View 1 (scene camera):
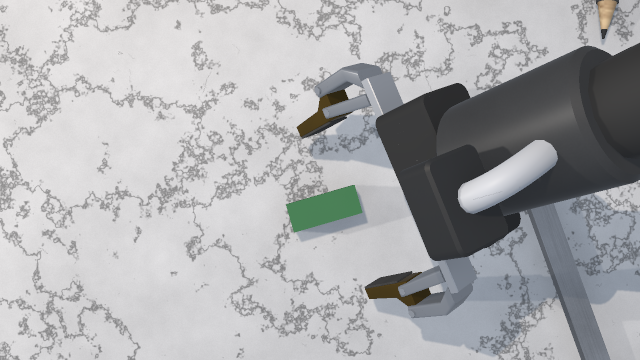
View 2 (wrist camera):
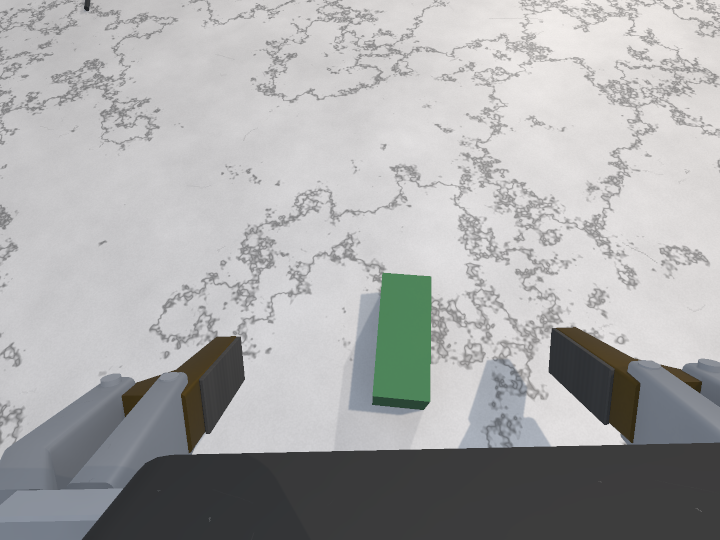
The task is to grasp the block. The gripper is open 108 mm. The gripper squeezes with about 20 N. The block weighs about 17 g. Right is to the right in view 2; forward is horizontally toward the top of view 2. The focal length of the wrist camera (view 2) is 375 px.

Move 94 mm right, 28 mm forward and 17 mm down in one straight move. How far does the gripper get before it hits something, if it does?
About 51 mm

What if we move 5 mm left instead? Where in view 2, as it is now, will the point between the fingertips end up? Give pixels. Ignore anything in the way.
(382, 354)

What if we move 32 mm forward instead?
(391, 275)

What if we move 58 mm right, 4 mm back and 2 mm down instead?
(560, 364)

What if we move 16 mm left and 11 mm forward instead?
(351, 325)
